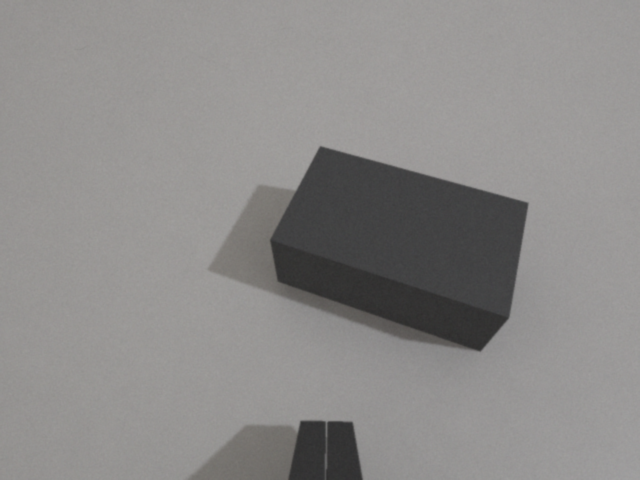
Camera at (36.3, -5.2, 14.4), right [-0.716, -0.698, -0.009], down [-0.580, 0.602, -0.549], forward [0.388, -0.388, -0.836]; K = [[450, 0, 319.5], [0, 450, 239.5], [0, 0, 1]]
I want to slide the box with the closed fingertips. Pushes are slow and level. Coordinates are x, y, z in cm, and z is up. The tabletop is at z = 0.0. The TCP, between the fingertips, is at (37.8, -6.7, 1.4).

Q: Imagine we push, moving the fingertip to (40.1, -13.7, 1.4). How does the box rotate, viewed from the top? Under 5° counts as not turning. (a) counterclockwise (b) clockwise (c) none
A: a
